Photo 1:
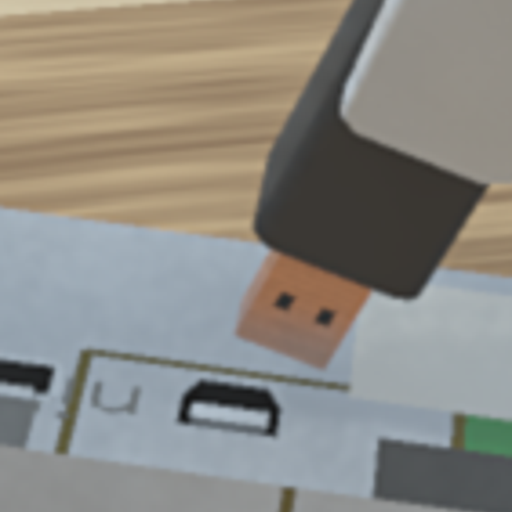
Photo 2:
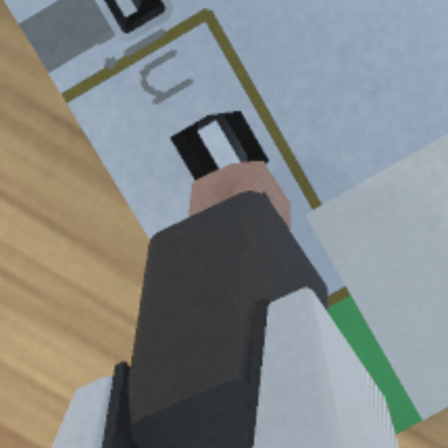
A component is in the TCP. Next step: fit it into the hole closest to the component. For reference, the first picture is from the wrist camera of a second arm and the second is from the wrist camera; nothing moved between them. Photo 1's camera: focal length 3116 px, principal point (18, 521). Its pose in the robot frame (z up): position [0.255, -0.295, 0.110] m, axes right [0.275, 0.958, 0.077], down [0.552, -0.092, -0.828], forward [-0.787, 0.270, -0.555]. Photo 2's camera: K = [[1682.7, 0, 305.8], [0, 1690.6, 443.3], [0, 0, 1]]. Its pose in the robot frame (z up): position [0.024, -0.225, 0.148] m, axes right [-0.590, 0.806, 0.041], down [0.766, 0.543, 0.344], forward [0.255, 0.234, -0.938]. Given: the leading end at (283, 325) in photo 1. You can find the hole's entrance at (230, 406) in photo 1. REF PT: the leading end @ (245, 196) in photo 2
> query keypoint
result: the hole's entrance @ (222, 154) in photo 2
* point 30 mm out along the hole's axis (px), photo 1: (274, 83)
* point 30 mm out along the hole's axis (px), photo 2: (220, 218)
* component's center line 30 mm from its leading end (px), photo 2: (230, 389)
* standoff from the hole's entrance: 8.1 mm
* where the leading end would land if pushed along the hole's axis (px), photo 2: (244, 179)
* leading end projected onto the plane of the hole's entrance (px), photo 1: (271, 408)
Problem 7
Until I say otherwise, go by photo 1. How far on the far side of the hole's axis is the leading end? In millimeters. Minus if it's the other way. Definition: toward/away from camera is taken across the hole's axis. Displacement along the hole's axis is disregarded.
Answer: 0.6
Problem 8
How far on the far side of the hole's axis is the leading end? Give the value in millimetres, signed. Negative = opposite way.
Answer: 0.6
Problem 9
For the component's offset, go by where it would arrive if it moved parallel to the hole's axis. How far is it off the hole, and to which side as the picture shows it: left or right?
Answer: 3.4 mm to the right
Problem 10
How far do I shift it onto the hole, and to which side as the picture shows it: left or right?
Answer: 3.4 mm to the left
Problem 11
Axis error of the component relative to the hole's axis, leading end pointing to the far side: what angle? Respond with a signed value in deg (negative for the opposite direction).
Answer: 14
